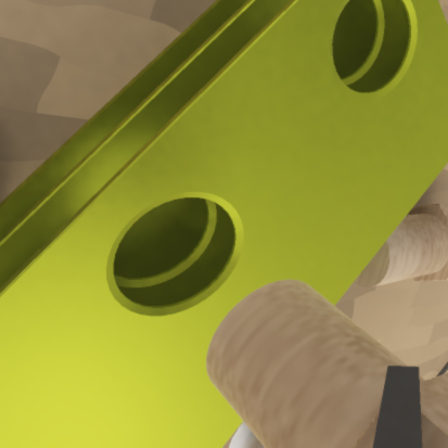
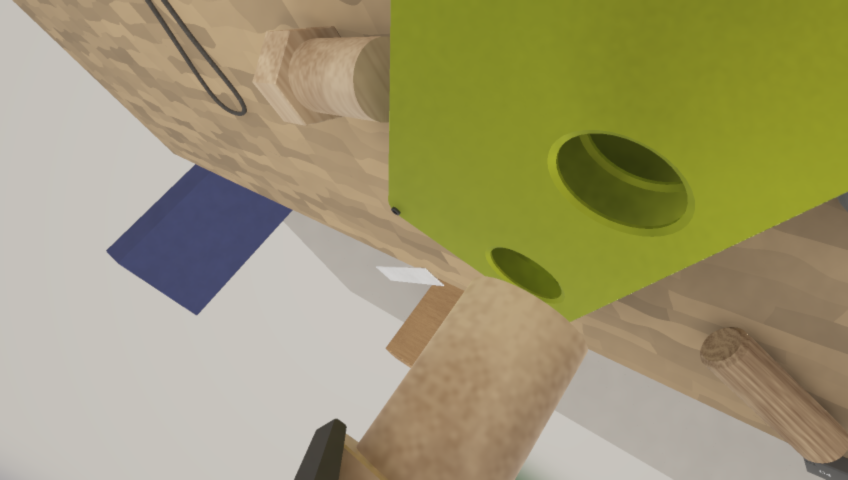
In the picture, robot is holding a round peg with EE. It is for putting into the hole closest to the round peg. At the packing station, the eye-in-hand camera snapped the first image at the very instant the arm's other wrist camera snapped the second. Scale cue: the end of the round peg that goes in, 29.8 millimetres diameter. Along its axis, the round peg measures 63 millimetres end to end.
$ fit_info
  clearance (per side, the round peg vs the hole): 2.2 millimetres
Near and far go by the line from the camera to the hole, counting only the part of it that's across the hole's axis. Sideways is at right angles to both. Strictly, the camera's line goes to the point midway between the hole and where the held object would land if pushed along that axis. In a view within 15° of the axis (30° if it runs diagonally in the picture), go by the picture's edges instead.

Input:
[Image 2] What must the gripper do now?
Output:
It's lined up and straight, so slide it straight in.
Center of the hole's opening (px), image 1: (181, 255)
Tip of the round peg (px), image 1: (267, 336)
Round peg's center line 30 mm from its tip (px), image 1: (349, 417)
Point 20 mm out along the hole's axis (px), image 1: (217, 290)
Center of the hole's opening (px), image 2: (615, 187)
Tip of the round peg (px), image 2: (526, 317)
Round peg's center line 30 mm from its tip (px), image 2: (452, 433)
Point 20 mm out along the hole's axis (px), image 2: (576, 246)
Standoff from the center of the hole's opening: 41.9 mm
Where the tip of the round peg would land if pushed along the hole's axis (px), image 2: (611, 185)
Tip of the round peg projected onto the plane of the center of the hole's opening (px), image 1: (184, 255)
